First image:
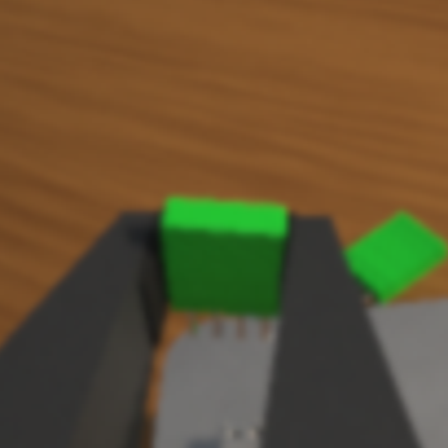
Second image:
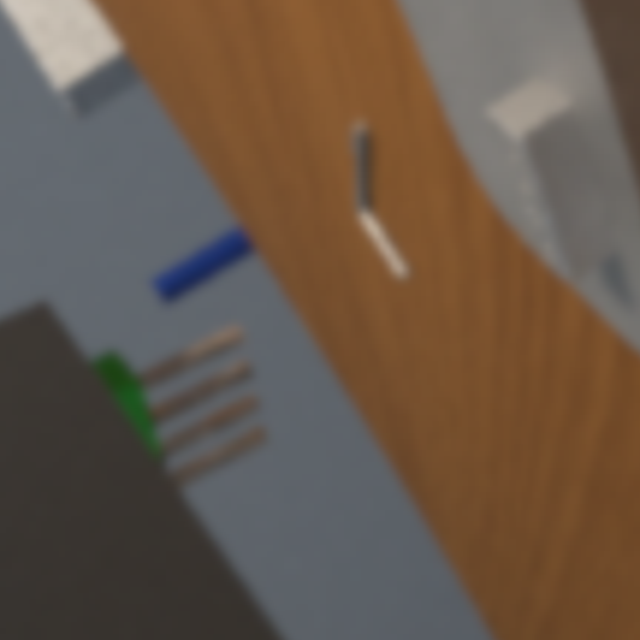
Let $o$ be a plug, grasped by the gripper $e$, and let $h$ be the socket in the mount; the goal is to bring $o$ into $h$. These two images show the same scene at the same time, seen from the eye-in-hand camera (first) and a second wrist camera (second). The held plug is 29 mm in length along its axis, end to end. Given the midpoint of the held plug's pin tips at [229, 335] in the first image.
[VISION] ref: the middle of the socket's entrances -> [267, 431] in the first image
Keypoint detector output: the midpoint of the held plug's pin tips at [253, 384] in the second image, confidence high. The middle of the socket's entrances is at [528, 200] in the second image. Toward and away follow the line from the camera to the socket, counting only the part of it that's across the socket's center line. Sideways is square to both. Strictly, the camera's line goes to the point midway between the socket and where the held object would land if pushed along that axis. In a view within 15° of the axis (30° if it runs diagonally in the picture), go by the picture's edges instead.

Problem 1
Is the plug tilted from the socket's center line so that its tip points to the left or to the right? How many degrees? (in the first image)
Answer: Left, 8°
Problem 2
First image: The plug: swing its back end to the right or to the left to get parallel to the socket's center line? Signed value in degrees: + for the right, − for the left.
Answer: -8
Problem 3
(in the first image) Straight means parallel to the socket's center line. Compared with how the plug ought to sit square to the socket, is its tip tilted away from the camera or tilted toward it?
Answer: Away from the camera
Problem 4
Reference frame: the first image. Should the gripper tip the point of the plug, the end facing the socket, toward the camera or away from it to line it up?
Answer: Toward the camera
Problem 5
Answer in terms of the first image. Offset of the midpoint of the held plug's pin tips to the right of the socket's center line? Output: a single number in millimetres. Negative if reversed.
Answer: -0.6
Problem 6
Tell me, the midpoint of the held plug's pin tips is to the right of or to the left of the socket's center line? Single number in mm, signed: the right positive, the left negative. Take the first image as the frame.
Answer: -0.6
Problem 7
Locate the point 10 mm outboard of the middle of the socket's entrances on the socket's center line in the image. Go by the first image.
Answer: [254, 396]
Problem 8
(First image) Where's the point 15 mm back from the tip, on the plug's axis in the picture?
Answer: [226, 278]
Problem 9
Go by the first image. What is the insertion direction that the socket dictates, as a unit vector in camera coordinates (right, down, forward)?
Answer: [0.10, 0.81, 0.58]
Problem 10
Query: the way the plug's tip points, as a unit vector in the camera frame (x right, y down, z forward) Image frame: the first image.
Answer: [-0.10, 0.73, 0.68]
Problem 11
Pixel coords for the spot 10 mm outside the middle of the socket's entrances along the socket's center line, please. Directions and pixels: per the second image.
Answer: [423, 270]
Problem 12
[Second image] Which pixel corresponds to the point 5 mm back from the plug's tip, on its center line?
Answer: [196, 414]
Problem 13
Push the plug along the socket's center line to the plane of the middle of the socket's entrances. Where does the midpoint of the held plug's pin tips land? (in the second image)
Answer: [530, 206]
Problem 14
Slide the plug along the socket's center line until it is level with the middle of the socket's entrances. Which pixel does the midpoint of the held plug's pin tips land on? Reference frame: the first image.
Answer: [263, 430]
